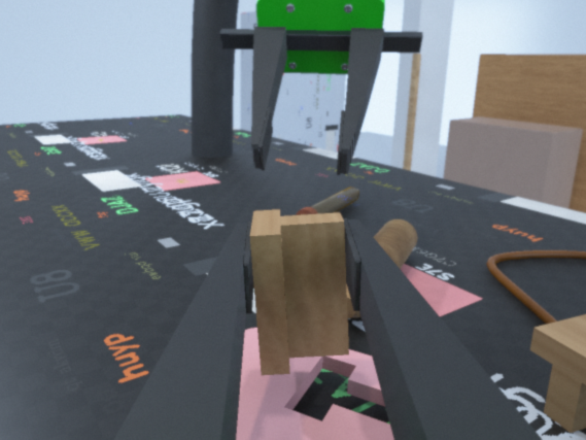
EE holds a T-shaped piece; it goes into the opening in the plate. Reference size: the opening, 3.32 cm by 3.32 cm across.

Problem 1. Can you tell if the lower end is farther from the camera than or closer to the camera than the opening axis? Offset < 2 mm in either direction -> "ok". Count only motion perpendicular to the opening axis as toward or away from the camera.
Farther

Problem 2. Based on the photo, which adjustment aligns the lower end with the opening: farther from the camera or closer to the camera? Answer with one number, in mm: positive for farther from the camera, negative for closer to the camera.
-5.2

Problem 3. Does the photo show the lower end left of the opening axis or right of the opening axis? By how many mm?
16.2 mm left

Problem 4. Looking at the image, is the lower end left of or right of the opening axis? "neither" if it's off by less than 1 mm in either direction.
Left

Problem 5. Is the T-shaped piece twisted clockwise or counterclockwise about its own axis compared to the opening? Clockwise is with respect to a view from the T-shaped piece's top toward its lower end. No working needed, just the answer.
Counterclockwise

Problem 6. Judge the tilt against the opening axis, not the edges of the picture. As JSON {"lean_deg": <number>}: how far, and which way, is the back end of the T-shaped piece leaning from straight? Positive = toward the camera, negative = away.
{"lean_deg": -2}

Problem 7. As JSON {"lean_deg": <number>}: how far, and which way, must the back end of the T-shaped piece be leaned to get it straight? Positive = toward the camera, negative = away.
{"lean_deg": 2}

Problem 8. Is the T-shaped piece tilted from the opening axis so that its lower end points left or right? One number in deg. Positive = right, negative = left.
5

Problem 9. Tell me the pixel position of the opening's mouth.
[350, 394]

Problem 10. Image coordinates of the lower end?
[304, 348]

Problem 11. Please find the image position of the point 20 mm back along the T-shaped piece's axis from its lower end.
[301, 294]

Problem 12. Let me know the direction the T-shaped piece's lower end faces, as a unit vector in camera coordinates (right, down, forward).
[0.07, 0.97, 0.22]

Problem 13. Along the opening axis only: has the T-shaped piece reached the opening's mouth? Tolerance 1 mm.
No

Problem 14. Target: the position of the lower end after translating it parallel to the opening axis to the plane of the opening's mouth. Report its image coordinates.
[303, 379]

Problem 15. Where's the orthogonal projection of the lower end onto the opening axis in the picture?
[352, 362]
